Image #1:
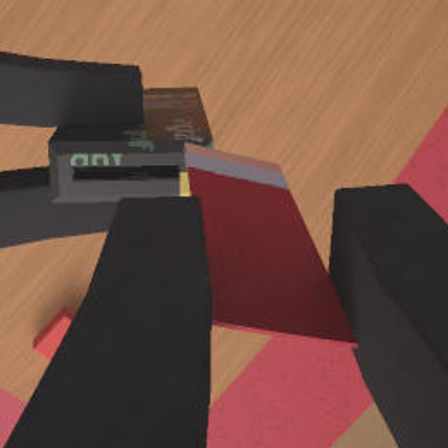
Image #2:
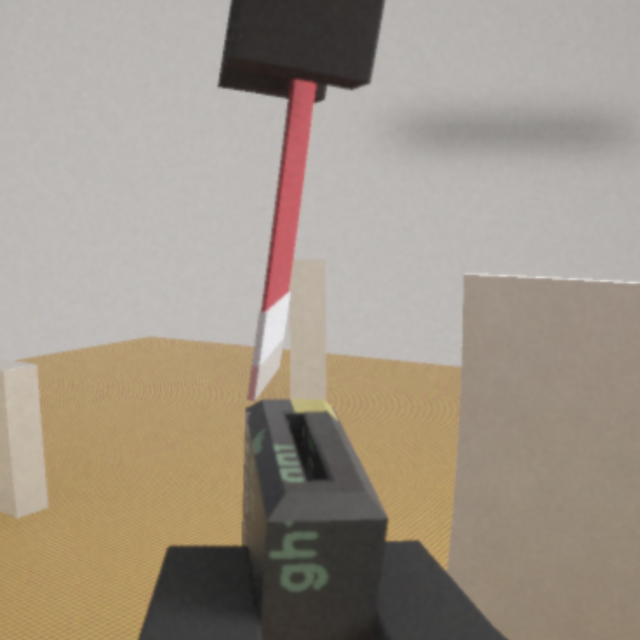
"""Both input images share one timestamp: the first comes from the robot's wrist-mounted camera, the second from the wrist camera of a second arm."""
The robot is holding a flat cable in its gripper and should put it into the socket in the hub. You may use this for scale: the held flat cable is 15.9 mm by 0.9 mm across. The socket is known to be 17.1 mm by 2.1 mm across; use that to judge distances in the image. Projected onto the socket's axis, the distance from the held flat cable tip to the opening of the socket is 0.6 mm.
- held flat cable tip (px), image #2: (264, 382)
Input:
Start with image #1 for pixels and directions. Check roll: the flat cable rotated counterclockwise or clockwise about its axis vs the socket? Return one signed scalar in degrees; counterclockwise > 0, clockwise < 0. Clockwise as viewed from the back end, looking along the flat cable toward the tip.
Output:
-16.6
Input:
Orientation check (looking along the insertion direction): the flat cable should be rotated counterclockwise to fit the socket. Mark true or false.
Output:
True
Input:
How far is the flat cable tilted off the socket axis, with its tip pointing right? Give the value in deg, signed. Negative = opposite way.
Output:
-0.6
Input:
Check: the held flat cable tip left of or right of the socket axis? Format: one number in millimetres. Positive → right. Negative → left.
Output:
17.2
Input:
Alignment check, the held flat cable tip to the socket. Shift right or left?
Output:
left
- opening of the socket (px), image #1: (126, 172)
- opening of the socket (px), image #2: (305, 441)
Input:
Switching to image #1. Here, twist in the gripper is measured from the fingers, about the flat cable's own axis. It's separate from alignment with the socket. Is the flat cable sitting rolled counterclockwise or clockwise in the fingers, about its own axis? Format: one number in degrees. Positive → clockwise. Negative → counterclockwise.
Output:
16.6
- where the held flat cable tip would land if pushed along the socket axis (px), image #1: (231, 154)
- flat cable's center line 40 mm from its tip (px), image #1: (271, 286)
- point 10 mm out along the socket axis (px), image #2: (310, 344)
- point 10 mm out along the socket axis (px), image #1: (122, 191)
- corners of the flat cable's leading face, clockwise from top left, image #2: (272, 366), (279, 367), (254, 401), (246, 399)
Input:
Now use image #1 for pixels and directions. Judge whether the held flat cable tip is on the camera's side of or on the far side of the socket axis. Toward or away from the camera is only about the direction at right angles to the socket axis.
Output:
camera's side
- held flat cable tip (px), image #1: (231, 155)
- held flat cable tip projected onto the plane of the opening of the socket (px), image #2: (264, 386)
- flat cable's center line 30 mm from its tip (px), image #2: (298, 130)
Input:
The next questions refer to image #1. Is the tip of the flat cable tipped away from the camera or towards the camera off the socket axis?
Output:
towards
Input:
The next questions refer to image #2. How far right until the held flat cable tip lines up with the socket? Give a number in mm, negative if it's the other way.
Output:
4.7
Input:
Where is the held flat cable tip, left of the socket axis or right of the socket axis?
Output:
left
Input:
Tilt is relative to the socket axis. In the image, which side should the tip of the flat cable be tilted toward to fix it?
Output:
Right
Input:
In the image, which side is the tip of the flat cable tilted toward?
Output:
Left
